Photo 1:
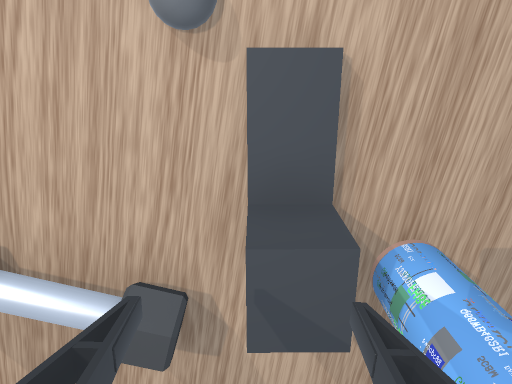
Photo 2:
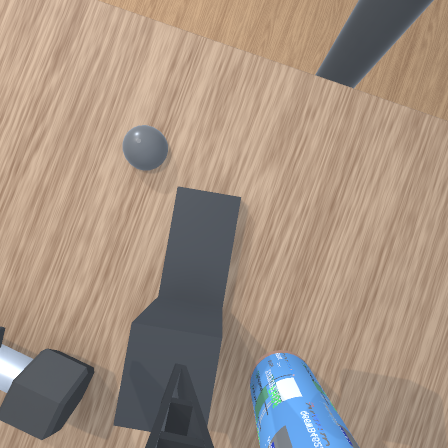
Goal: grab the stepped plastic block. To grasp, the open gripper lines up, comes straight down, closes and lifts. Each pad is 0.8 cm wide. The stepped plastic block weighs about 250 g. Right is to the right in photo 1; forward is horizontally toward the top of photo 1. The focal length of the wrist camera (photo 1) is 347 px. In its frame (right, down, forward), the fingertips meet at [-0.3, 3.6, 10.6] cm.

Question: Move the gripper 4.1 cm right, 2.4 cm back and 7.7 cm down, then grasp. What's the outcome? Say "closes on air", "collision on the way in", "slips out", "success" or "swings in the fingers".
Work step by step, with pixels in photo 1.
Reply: Open fingertips: [266, 255] and [384, 258]
Their height above the table: 4.7 cm
Way in: a finger hits the stepped plastic block at [268, 272].
Answer: collision on the way in
